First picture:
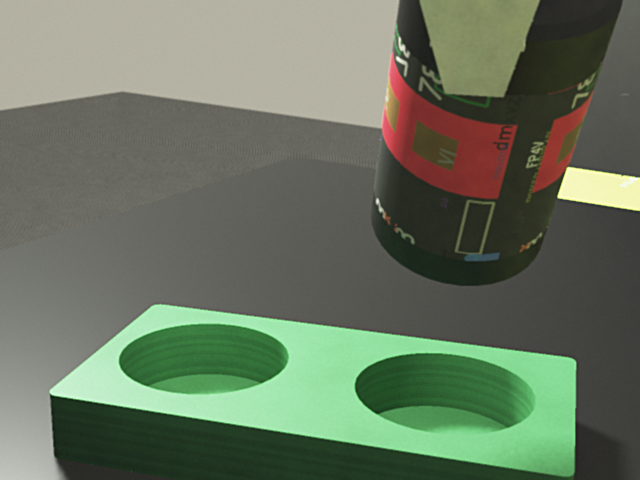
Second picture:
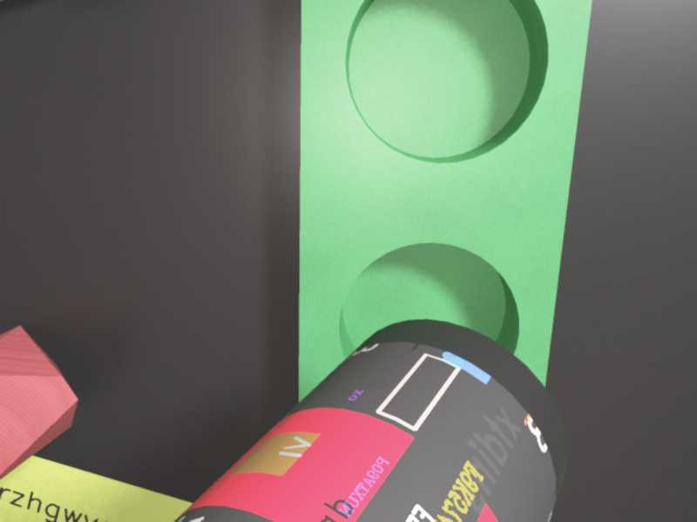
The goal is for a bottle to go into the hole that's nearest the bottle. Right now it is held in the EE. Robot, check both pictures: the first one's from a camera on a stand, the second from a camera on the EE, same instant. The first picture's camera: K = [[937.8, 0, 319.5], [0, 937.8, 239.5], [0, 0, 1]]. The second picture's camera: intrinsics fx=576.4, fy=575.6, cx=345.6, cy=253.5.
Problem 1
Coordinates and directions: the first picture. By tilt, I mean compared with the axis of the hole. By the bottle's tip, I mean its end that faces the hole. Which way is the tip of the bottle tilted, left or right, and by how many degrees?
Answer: Left, 6 degrees
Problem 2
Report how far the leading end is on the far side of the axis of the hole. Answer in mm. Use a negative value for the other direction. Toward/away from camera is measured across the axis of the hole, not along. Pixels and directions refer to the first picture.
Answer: 0.3
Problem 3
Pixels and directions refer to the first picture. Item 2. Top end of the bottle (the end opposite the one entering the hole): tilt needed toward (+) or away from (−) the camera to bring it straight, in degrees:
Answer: -29°
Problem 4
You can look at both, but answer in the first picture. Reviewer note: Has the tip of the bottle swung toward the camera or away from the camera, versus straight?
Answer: The tip has swung 29° away from the camera.
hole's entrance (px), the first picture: [444, 390]
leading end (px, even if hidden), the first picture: [455, 226]
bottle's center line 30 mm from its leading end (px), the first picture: [477, 131]
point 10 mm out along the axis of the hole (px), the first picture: [446, 354]
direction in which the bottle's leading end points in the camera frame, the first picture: [-0.06, 0.68, 0.73]
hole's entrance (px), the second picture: [428, 330]
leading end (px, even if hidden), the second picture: [450, 417]
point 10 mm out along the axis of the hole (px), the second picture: [431, 345]
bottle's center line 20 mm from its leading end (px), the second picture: [403, 489]
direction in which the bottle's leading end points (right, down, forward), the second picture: [0.51, -0.34, 0.79]
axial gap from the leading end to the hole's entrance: 44.1 mm
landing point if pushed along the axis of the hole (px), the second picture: [429, 328]
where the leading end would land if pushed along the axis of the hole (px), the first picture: [443, 389]
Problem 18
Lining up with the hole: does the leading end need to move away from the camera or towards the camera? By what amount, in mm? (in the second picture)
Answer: away, 0.2 mm
